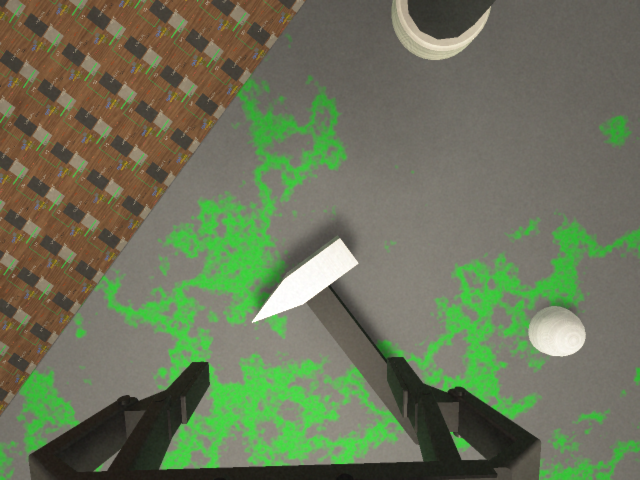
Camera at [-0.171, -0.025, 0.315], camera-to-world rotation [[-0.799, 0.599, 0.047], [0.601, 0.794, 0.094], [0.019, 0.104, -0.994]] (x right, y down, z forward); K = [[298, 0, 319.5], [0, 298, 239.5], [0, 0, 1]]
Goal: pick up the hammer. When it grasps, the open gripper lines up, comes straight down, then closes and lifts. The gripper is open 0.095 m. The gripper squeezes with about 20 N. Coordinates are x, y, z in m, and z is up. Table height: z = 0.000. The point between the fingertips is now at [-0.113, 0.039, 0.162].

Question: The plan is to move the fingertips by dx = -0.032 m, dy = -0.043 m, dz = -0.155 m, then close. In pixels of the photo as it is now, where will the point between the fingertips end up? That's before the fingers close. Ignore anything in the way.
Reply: [305, 241]

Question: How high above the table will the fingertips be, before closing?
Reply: 0.008 m

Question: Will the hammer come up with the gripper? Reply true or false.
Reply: false

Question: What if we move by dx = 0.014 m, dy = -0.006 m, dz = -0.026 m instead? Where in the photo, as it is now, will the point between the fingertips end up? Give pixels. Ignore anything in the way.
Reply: [276, 354]

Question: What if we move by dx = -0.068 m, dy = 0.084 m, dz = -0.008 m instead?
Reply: [481, 403]
